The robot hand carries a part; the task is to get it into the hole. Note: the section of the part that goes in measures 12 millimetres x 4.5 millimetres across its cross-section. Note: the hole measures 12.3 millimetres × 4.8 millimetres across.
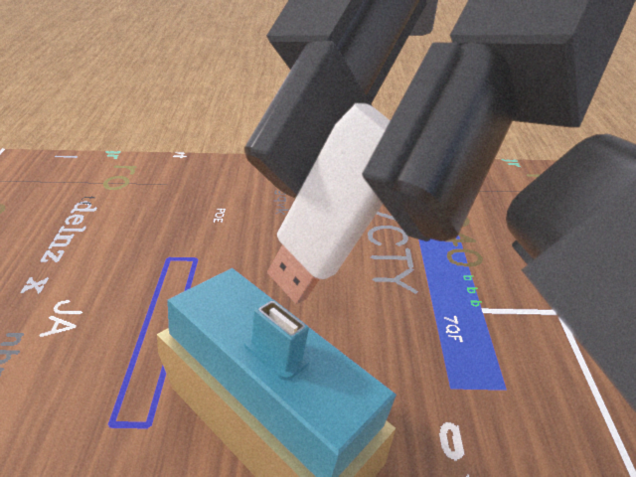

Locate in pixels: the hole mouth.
(281, 317)

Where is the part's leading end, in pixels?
(286, 286)

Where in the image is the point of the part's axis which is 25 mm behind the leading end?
(329, 215)

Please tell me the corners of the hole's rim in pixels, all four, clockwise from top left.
(260, 309), (272, 301), (303, 326), (291, 334)

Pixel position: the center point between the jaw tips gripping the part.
(338, 195)

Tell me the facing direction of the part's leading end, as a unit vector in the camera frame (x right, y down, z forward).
[-0.44, 0.72, 0.55]

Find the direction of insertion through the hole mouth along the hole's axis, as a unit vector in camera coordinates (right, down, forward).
[-0.15, 0.81, 0.56]

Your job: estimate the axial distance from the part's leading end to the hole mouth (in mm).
11.6 mm

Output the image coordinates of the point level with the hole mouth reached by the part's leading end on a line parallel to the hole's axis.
(281, 317)

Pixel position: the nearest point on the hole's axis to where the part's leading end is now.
(286, 286)

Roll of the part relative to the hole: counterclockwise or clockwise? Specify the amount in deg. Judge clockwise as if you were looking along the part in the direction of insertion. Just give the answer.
0 degrees

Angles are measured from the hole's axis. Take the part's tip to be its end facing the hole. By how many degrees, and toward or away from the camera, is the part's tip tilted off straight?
2 degrees, away from the camera.

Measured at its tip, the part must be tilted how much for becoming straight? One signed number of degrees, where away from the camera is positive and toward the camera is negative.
-2°

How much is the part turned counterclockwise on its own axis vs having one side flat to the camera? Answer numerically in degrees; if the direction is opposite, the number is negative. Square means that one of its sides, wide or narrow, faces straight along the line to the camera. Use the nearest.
-24
